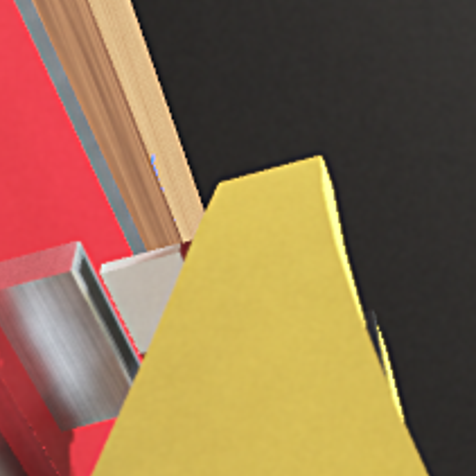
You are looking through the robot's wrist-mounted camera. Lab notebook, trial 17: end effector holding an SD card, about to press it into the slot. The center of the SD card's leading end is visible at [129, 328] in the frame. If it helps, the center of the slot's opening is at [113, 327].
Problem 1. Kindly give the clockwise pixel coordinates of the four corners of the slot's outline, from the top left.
[83, 253], [145, 377], [142, 396], [79, 271]
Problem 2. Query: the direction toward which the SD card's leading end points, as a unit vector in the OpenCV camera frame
[-0.96, 0.27, 0.07]
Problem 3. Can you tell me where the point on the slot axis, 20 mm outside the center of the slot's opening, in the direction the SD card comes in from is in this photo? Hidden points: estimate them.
[240, 293]
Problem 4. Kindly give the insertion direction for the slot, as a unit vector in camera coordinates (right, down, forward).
[-0.96, 0.27, 0.07]
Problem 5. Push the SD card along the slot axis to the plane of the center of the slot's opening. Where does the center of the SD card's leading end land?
[116, 332]
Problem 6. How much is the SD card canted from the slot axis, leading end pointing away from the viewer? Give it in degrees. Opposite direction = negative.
0
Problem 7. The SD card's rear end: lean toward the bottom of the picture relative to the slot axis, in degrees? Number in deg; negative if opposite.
0
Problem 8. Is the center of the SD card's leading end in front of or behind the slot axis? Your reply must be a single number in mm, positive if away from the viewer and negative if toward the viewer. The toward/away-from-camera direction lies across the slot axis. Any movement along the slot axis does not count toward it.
1
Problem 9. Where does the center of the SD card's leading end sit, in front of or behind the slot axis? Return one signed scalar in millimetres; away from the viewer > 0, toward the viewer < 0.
1
